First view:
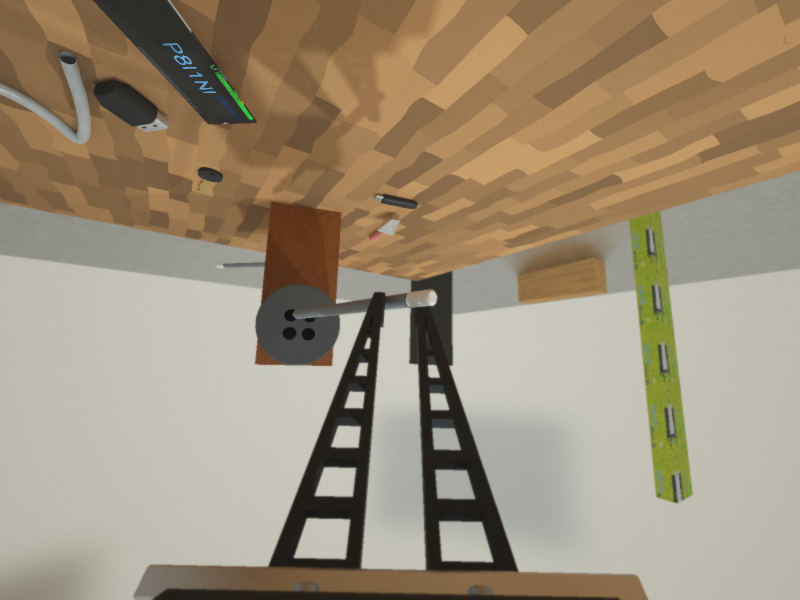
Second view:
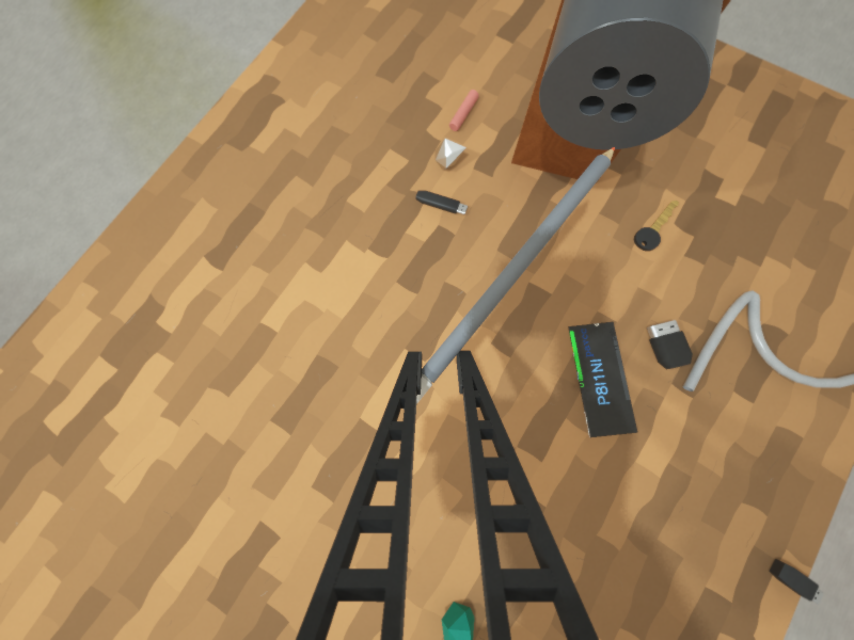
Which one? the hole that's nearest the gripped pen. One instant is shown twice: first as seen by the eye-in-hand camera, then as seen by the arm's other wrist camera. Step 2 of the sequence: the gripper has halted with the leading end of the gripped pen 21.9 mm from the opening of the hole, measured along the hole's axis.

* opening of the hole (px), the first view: (291, 314)
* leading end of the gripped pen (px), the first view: (292, 314)
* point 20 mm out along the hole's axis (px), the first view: (291, 311)
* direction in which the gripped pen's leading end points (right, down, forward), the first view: [-0.65, 0.09, 0.75]
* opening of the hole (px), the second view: (623, 113)
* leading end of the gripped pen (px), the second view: (614, 147)
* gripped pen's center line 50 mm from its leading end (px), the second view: (550, 225)
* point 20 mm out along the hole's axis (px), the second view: (615, 148)
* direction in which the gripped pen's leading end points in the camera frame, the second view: [0.64, -0.75, 0.17]
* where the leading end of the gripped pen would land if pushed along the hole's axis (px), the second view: (622, 108)
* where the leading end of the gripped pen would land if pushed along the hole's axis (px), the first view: (292, 317)
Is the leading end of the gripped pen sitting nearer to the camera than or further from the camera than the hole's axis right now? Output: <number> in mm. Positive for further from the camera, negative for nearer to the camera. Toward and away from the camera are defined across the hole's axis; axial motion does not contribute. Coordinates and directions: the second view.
-2.8
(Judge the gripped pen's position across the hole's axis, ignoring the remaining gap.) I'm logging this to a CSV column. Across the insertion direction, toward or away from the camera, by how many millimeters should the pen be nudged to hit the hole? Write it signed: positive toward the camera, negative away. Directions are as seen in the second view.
-2.8
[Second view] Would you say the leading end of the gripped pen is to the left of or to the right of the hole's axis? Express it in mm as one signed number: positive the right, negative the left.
-0.6
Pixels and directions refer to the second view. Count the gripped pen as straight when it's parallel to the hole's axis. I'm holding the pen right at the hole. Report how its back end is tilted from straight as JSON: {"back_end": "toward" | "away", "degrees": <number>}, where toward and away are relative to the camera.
{"back_end": "toward", "degrees": 9}
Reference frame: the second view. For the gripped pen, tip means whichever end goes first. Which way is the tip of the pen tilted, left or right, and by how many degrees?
Right, 21 degrees
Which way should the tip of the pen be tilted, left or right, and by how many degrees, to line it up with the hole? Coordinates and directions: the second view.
Left, 21 degrees
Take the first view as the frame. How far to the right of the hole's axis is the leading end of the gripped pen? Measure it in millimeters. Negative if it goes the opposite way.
1.3
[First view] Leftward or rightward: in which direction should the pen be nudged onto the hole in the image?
Leftward
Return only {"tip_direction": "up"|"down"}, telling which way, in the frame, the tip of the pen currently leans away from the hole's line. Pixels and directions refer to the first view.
{"tip_direction": "up"}
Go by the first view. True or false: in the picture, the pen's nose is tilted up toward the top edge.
True
